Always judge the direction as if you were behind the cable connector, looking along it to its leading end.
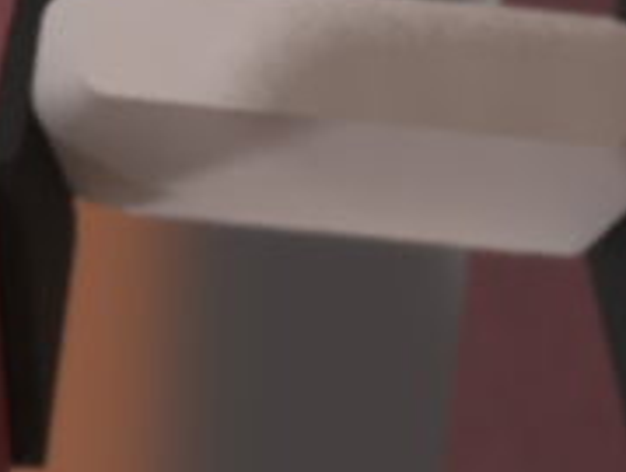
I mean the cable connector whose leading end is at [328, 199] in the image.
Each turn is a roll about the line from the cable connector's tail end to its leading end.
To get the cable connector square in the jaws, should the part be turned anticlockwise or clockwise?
Anticlockwise
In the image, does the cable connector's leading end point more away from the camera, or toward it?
Away
